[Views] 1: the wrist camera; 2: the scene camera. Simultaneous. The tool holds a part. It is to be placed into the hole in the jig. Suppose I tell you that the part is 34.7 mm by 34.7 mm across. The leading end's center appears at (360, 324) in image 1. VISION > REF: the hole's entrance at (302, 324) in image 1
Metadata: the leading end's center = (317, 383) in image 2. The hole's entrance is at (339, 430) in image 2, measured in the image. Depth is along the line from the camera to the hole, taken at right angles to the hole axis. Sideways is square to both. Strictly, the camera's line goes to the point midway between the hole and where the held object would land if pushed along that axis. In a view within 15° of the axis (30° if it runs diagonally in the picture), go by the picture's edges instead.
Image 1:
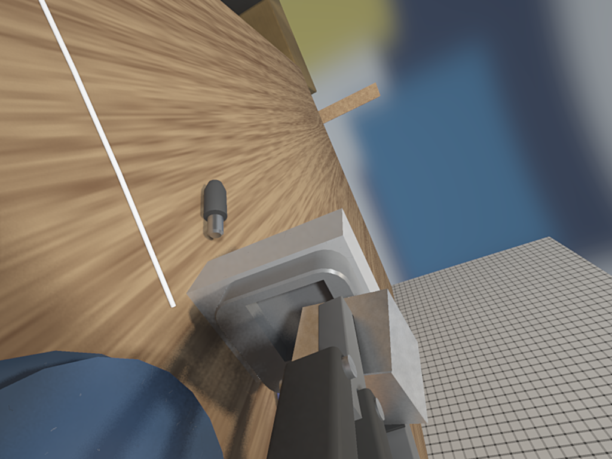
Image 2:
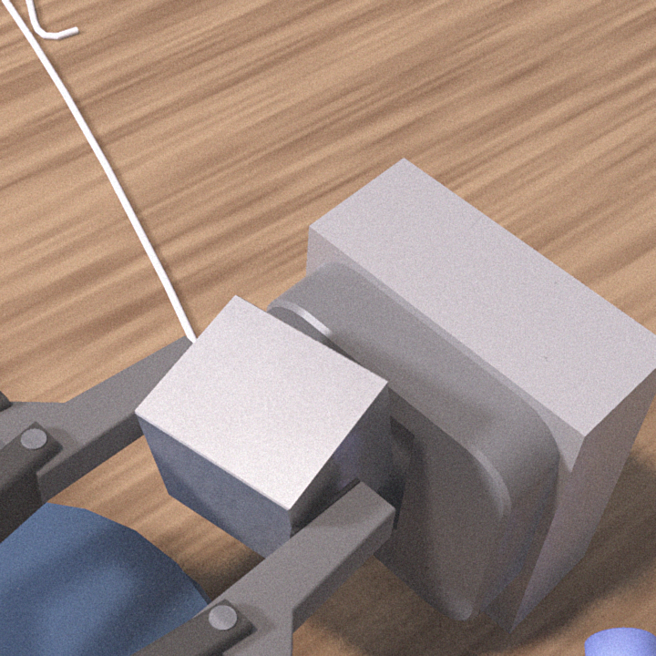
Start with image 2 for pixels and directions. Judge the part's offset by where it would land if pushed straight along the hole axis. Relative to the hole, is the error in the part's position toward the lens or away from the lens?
Toward the lens

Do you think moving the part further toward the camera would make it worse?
Yes

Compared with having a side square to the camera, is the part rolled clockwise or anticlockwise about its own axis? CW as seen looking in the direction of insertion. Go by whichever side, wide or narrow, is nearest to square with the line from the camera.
Anticlockwise

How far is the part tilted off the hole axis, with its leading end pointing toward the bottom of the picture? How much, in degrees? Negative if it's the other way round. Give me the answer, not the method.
-12

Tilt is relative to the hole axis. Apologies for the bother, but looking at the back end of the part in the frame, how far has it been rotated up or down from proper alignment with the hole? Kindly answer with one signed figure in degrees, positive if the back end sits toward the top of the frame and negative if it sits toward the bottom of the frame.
-12°

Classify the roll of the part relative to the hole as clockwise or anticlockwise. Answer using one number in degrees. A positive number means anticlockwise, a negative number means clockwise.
2

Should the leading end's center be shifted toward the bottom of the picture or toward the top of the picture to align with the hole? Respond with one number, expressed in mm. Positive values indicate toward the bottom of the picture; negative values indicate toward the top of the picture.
10.2
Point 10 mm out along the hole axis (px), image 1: (300, 341)
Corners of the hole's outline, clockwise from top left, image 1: (245, 305), (323, 279), (358, 342), (284, 361)
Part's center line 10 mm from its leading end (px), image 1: (360, 347)
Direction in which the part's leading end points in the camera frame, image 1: [0.16, -0.63, 0.76]
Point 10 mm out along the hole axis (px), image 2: (306, 457)
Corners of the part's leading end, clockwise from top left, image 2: (236, 293), (388, 380), (394, 466), (257, 385)
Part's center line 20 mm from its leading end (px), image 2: (256, 460)
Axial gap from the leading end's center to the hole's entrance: 9.1 mm
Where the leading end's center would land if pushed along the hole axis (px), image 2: (350, 357)
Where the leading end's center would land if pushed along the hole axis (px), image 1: (359, 308)

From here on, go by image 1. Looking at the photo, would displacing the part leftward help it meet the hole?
Yes

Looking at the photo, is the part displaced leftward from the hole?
No

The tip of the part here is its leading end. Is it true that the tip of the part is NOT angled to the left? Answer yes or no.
yes
